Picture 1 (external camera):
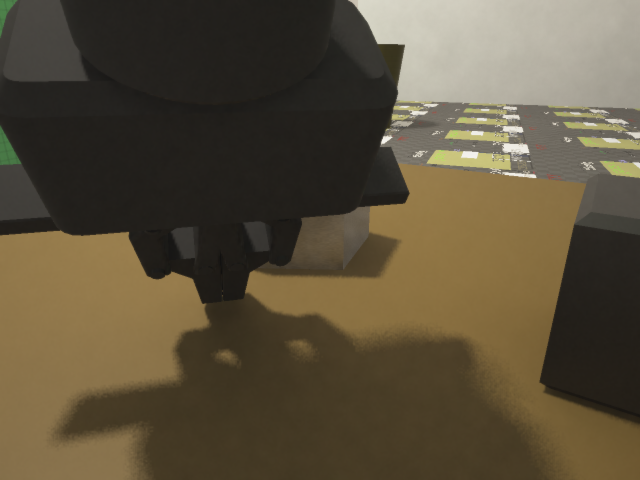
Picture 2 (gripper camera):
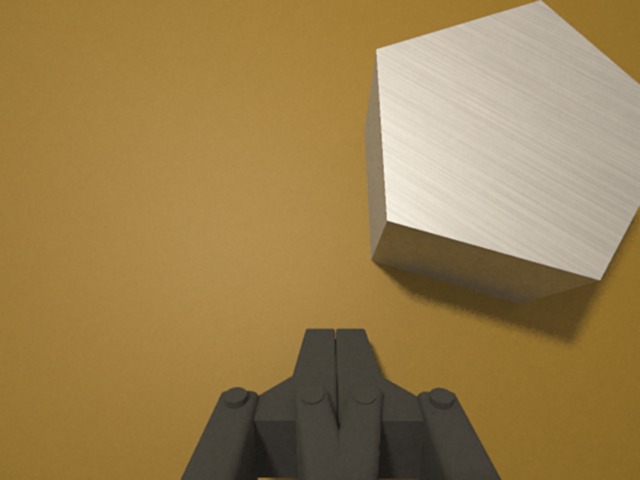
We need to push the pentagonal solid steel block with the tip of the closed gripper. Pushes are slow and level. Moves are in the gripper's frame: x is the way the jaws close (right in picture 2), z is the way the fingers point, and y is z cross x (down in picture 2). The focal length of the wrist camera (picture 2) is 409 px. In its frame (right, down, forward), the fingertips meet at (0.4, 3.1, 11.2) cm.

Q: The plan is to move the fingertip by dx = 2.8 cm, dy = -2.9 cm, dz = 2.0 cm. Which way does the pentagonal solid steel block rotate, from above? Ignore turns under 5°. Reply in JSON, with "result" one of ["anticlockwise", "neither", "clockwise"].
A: {"result": "neither"}

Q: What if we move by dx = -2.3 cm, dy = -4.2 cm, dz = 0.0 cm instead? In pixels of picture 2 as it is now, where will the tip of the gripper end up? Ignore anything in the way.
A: (242, 201)

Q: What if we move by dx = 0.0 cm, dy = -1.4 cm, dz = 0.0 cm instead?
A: (335, 307)

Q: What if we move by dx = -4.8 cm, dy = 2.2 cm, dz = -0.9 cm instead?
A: (160, 440)
